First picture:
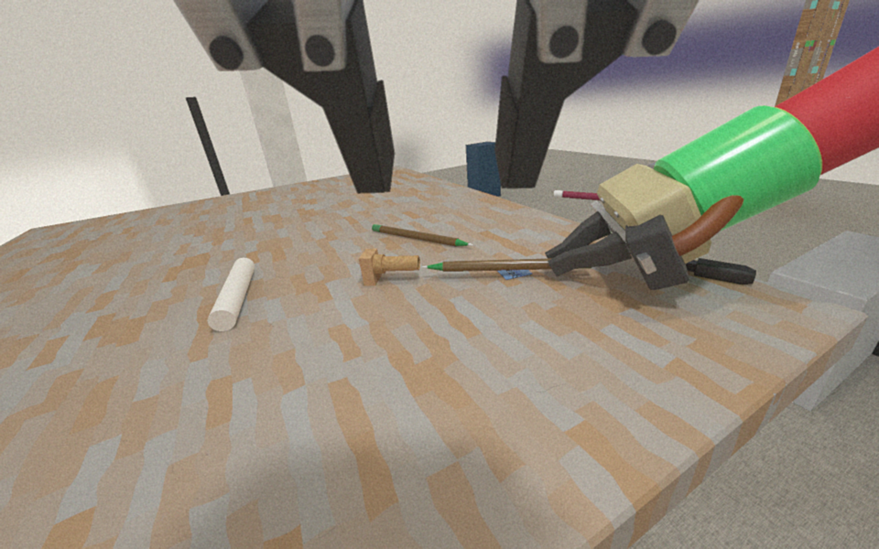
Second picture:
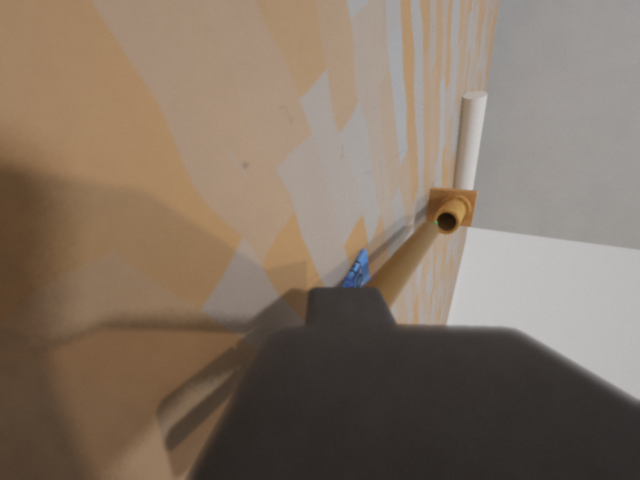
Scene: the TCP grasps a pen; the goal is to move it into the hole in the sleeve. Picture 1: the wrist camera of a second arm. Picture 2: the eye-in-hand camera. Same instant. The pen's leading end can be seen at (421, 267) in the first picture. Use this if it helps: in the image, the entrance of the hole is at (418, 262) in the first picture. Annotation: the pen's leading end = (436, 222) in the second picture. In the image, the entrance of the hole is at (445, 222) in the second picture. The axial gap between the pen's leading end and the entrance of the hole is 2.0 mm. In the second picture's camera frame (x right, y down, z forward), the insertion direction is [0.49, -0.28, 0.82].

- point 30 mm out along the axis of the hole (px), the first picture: (453, 261)
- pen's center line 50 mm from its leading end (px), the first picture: (480, 265)
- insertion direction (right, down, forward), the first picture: [-0.99, 0.03, 0.13]
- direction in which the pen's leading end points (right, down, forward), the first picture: [-0.99, 0.03, 0.13]
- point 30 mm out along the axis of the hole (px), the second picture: (435, 237)
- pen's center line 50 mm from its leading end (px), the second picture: (412, 252)
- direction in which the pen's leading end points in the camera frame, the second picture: [0.49, -0.28, 0.82]
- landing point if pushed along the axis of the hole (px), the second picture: (436, 221)
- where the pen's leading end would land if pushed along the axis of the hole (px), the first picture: (419, 267)

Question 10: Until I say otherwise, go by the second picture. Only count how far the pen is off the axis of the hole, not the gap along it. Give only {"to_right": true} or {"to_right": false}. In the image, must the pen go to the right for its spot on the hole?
{"to_right": true}

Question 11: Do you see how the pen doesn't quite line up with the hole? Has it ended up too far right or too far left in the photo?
It's ended up too far left.

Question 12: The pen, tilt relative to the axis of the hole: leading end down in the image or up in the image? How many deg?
0 deg
